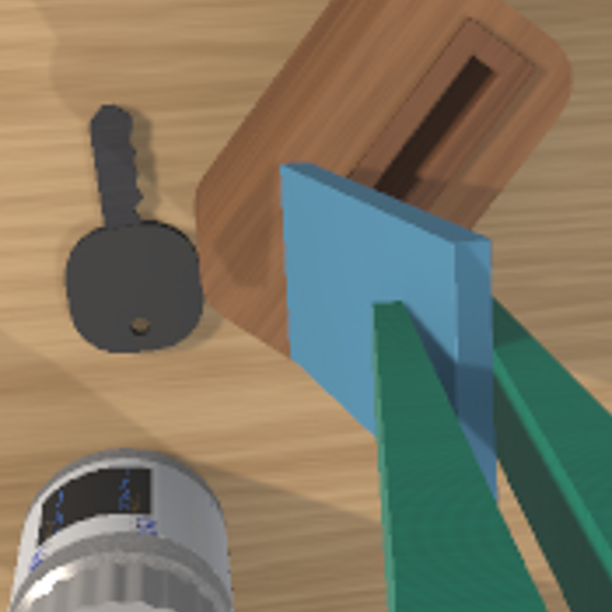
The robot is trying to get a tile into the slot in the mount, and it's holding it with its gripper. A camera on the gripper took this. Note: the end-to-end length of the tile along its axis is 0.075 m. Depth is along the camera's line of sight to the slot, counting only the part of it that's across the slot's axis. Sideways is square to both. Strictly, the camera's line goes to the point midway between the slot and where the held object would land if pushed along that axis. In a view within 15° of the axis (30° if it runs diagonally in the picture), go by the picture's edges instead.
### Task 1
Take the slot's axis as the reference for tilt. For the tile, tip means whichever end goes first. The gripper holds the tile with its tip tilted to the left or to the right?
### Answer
The tip is tilted to the left.

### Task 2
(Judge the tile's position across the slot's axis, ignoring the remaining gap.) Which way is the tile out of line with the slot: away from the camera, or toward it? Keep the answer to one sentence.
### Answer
It is out of line away from the camera.

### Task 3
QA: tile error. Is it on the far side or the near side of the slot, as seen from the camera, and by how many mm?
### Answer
Far side, 6 mm

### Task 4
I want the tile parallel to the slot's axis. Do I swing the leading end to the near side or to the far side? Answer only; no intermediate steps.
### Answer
near side

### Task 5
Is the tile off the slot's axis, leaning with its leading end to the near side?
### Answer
no

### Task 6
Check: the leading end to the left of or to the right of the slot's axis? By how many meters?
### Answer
left, 0.028 m

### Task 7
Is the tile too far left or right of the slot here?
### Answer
left

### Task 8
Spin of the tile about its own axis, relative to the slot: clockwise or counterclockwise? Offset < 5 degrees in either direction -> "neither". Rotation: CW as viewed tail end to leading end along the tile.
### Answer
counterclockwise

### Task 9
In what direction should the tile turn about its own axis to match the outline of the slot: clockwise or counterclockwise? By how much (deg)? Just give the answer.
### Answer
clockwise, 37 degrees
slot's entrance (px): (426, 145)
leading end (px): (298, 260)
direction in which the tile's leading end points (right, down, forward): [-0.28, -0.14, 0.95]
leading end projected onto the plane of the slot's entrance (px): (293, 244)
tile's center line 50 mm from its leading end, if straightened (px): (336, 390)
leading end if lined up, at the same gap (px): (435, 158)
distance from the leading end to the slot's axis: 0.028 m
